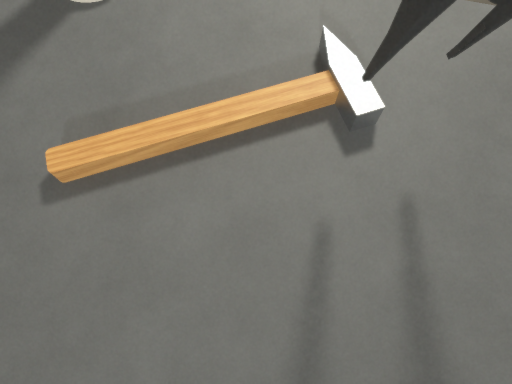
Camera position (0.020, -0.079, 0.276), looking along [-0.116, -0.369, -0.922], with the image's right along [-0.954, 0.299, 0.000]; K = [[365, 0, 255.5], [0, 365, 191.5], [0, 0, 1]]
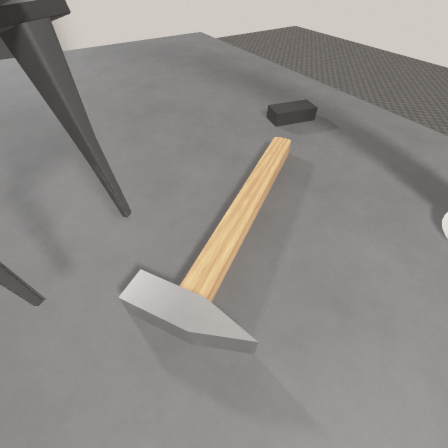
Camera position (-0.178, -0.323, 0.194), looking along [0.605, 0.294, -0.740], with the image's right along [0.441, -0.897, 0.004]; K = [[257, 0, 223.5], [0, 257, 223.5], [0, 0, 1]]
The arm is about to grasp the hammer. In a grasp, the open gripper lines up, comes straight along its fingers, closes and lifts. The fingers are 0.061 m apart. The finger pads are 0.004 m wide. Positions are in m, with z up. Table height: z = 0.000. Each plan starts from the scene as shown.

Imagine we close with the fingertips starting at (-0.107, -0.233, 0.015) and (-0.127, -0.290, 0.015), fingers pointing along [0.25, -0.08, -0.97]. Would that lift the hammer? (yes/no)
no

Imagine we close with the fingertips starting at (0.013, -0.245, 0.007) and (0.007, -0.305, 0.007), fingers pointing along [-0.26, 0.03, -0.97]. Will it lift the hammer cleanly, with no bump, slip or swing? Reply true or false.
false

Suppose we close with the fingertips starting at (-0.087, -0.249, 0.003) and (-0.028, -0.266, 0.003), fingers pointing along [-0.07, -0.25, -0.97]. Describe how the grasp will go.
A finger hits the hammer on the way in.

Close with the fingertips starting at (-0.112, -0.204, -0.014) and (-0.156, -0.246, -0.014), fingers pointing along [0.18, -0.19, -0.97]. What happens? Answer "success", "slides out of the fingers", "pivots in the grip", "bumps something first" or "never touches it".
bumps something first

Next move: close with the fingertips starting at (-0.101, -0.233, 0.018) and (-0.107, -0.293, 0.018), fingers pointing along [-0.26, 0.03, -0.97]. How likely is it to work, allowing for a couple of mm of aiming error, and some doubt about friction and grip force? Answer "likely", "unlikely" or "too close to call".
too close to call
